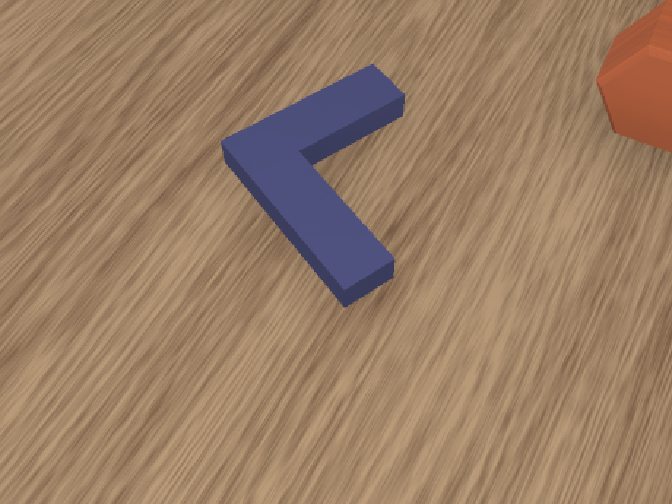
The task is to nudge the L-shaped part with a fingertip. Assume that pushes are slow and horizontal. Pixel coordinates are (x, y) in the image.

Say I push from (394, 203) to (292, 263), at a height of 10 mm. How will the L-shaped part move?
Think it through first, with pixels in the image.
In the image, it goes mostly left.
The center of mass is at (317, 170).
The push's line passes below the center of mass.
Pushing left, below the center of mass, turns it clockwise.
Answer: It slides, and turns clockwise by about 35° (seen from above).
